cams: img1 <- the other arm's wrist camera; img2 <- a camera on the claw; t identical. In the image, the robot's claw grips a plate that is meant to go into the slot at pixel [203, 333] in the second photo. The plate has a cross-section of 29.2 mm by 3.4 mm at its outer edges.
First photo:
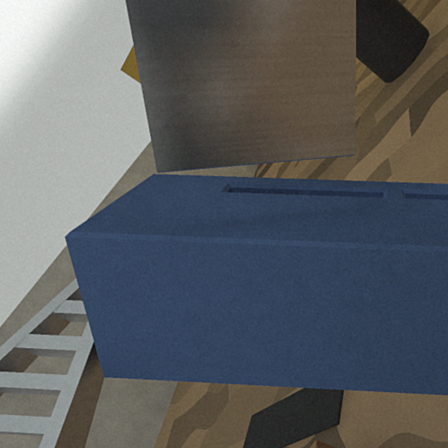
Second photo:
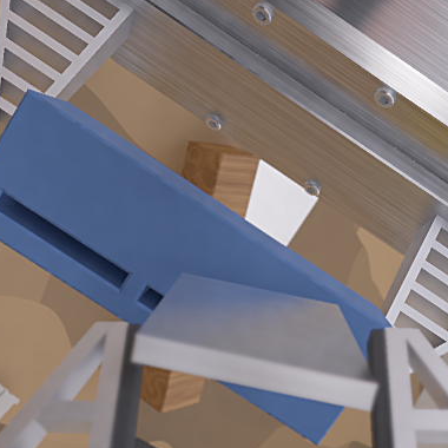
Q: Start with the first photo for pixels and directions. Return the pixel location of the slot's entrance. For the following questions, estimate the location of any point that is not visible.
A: (305, 190)
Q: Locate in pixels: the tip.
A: (260, 160)
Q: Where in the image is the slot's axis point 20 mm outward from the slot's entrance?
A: (301, 79)
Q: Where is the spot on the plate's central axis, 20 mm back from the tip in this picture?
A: (248, 16)
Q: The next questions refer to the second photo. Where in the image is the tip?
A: (258, 297)
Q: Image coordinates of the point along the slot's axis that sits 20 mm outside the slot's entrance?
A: (191, 360)
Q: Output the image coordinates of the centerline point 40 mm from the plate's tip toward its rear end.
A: (255, 358)
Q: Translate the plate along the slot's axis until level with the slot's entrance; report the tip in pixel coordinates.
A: (259, 288)
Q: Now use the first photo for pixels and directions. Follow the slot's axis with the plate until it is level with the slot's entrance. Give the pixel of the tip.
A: (265, 219)
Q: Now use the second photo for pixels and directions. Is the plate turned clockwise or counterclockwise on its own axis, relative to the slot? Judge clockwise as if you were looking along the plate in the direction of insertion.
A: counterclockwise
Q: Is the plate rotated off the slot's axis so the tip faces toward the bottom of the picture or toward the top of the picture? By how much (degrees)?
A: up, 1 degree
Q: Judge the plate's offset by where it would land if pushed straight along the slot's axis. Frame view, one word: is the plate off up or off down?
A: up
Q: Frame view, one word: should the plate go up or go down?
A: down
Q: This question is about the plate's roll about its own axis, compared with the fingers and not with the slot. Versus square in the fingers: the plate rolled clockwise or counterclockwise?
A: clockwise
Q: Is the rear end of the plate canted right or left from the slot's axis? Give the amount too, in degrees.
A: 0 degrees
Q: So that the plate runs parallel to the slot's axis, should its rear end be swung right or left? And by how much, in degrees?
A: 0 degrees
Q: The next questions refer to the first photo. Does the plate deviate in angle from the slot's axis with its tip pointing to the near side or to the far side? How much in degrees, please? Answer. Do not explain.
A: 0 degrees
